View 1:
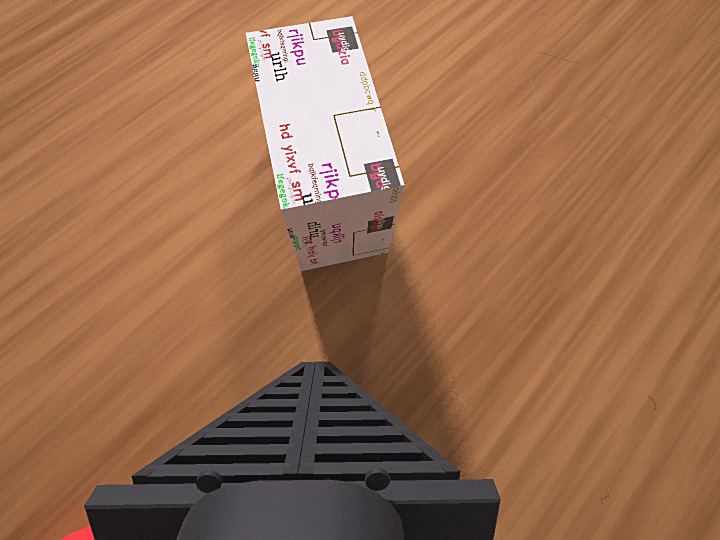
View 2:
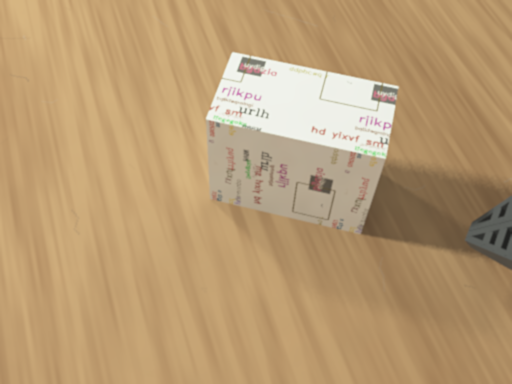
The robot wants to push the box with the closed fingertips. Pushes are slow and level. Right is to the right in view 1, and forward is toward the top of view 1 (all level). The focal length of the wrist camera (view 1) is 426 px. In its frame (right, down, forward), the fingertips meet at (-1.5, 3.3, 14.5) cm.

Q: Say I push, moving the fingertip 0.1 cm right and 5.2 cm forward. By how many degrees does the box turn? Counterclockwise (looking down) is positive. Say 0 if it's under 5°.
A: 0
